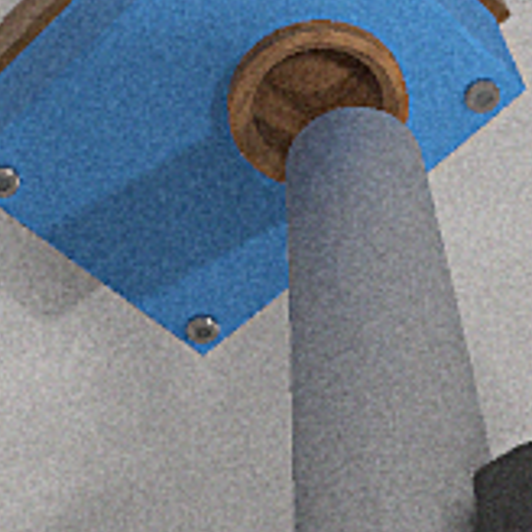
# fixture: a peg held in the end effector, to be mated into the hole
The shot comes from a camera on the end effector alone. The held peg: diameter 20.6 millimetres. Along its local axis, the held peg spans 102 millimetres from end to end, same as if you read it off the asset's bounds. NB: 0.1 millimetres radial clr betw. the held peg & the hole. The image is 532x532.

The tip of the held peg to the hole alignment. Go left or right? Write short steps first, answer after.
Tip at (354, 170), hole at (319, 113)
Gap along the axis ≈ 13.1 mm
Pushed straight in, it lands at (345, 125)
Its miss has a component of 23.5 px right
Scale that way ≈ 6.41 px/mm
Offset = 23.5 / 6.41 = 3.7 mm
=> Left
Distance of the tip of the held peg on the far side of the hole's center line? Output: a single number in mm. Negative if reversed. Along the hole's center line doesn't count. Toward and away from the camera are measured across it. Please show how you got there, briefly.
Tip at (354, 170), hole at (319, 113)
Gap along the axis ≈ 13.1 mm
Pushed straight in, it lands at (345, 125)
Its miss has a component of 16.0 px away from the camera
Scale that way ≈ 5.51 px/mm
Offset = 16.0 / 5.51 = 2.9 mm
=> +2.9
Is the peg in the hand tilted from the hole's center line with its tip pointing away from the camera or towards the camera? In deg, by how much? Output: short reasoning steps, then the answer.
If it were straight, the peg would be seen about 33° from end-on
It's seen about 26° from end-on
Its back end leans 33 - 26 = 7° towards the camera, so its tip points away from the camera
=> Away, 7 deg
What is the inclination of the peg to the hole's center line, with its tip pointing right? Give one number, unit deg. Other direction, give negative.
+2
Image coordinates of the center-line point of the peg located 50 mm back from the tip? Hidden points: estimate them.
(379, 362)
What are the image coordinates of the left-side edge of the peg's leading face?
(286, 182)
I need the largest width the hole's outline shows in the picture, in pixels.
134 px
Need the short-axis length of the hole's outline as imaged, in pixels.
115 px
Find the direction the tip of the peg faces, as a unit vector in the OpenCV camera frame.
[0.09, -0.40, 0.91]
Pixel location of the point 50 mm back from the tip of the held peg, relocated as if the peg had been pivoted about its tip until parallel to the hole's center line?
(397, 399)
